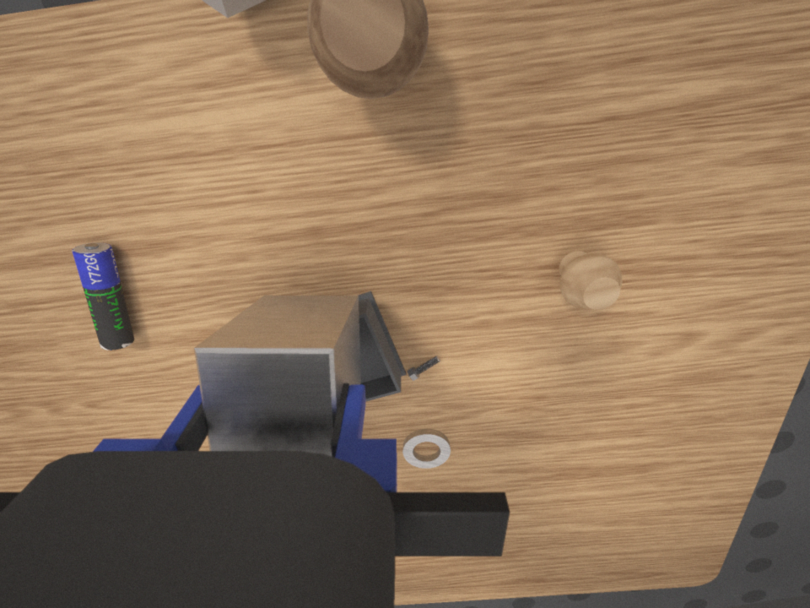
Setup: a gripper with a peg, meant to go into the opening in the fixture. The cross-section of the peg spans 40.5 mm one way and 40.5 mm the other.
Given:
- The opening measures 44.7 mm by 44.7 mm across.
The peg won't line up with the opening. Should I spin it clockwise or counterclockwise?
Spin it 19° counterclockwise.
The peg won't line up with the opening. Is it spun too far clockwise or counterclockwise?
It's spun 19° too far clockwise.
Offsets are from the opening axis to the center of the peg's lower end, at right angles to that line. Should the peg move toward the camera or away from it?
away
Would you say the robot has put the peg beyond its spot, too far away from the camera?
No
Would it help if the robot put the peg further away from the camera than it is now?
Yes
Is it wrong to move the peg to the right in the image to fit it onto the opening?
No
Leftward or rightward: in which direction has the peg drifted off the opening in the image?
Leftward
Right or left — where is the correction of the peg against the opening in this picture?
Right
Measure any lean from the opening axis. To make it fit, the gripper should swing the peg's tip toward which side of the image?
Left
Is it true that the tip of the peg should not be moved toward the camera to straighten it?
No
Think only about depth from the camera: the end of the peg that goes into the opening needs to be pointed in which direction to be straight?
Toward the camera
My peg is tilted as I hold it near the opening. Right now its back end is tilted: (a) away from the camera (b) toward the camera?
b
